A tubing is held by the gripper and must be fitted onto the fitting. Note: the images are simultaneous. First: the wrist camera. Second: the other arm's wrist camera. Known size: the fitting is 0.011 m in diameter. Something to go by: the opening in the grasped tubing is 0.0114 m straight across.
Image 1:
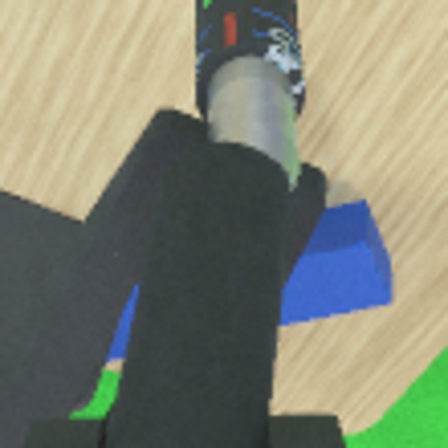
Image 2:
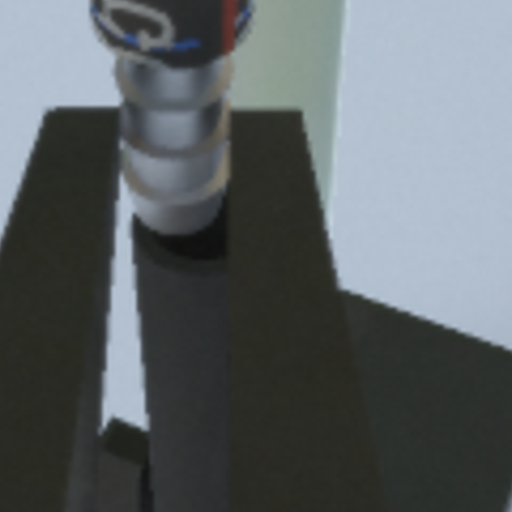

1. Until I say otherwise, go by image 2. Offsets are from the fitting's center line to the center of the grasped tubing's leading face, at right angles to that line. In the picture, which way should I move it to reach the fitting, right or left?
left
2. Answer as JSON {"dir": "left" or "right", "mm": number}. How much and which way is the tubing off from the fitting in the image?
{"dir": "right", "mm": 3}
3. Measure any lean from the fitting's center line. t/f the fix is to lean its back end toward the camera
false
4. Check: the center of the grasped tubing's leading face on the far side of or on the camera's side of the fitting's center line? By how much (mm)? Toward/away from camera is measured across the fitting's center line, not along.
camera's side, 1 mm
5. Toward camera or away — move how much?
1 mm away from the camera.
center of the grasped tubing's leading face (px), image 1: x=227, y=195
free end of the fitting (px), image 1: x=254, y=189
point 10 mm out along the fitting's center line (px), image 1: x=256, y=231
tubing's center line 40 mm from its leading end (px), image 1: x=186, y=443
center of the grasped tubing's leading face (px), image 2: x=206, y=221
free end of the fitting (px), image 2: x=177, y=201
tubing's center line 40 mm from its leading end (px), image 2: x=218, y=483
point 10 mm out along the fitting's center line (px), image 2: x=178, y=261
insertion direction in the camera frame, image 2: [0.00, -0.70, -0.72]
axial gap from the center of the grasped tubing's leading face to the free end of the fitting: 1 mm
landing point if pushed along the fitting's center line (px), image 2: x=205, y=212
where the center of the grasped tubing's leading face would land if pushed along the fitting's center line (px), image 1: x=227, y=189
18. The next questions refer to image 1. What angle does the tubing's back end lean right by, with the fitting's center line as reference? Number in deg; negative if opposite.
-6
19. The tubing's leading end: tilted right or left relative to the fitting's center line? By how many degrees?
right, 6 deg
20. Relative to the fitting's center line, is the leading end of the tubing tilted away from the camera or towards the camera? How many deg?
towards, 8 deg
